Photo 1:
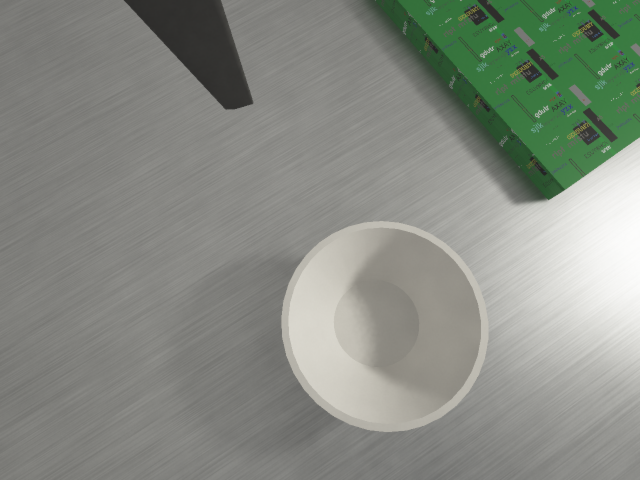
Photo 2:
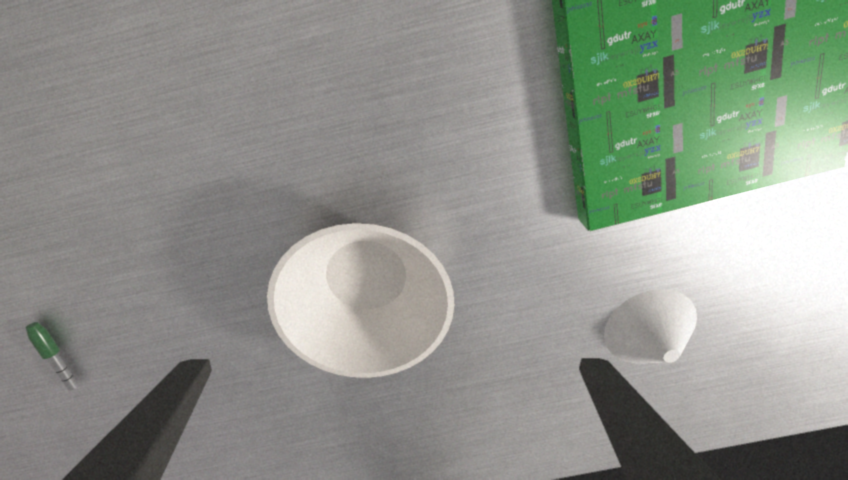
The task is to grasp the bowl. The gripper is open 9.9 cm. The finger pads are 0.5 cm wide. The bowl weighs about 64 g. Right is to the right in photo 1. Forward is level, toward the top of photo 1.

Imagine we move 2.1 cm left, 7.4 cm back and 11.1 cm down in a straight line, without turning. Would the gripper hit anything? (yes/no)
no
